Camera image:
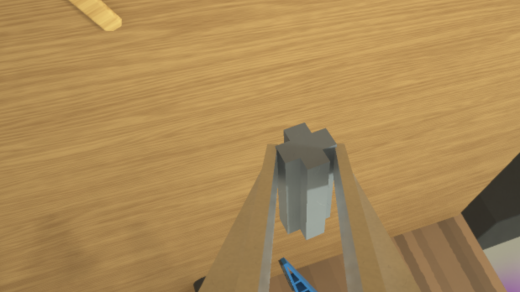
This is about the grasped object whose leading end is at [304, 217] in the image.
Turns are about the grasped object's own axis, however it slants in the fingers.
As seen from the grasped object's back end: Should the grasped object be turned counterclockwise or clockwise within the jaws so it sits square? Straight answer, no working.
Clockwise
